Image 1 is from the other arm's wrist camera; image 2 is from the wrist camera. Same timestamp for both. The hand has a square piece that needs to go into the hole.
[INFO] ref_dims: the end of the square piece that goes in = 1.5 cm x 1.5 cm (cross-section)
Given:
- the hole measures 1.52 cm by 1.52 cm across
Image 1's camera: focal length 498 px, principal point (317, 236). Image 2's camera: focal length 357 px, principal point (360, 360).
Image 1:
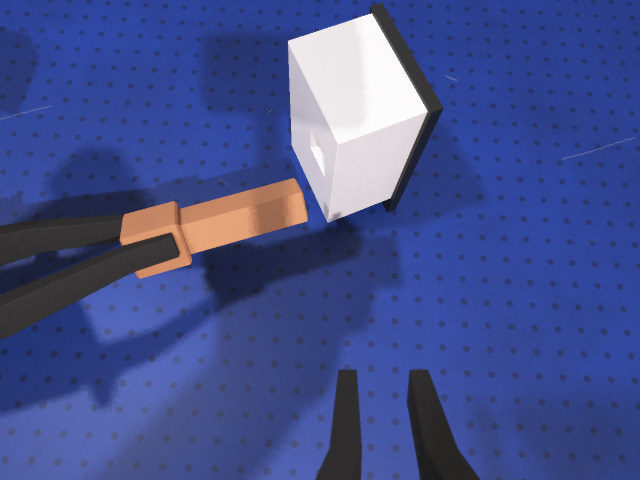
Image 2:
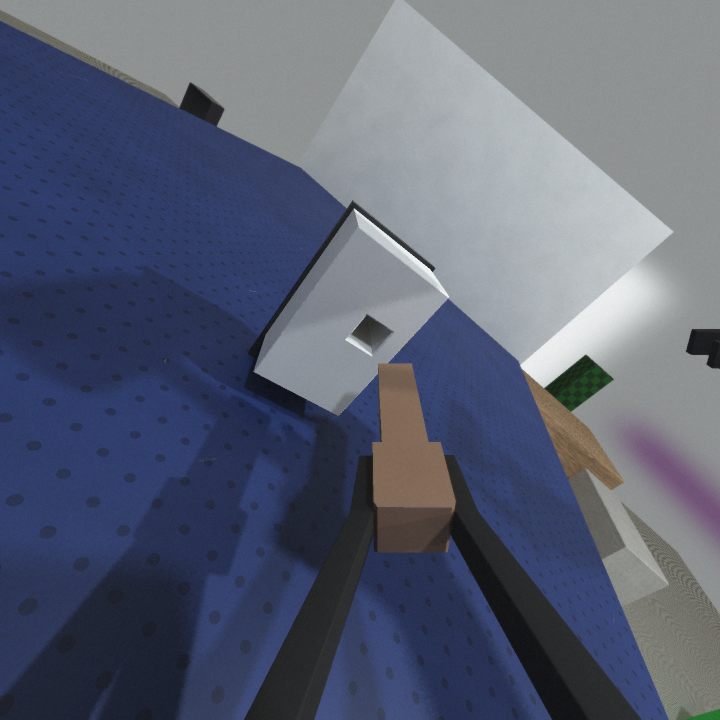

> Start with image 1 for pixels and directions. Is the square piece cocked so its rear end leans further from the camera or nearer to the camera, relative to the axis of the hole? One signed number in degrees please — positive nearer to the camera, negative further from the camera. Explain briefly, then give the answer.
If it were straight, the square piece would be seen about 81° from end-on
It's seen about 83° from end-on
Its rear end leans 83 - 81 = 2° further from the camera, so its tip points nearer to the camera
Final answer: -2
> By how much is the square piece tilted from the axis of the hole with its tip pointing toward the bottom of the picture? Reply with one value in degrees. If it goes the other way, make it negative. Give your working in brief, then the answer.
Tip at (302, 199)
50 mm back along its center line: (192, 229)
If it were straight, that would be at (196, 239)
The difference has a component of 10.6 px toward the top of the picture
At about 2.3 px/mm, that's 10.6 / 2.3 = 4.6 mm
Its rear end leans asin(4.6 / 50) = 5° that way, so its tip points toward the bottom of the picture
Final answer: 5
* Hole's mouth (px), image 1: (317, 153)
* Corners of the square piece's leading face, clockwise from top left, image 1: (296, 179), (302, 192), (308, 218), (301, 204)
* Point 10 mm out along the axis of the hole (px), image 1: (297, 160)
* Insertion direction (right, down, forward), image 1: [0.92, -0.36, 0.15]
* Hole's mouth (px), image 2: (369, 336)
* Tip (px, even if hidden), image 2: (394, 376)
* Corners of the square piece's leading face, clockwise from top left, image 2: (379, 364), (409, 363), (408, 388), (379, 389)
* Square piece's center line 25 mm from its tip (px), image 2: (398, 410)
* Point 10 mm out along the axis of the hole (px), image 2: (371, 346)
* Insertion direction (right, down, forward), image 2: [-0.06, -0.54, 0.84]
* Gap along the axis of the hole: 14.6 mm
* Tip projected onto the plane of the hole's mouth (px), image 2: (390, 359)
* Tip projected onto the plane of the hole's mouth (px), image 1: (331, 187)
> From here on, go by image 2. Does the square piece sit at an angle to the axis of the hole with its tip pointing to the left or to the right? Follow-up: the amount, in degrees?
4° right
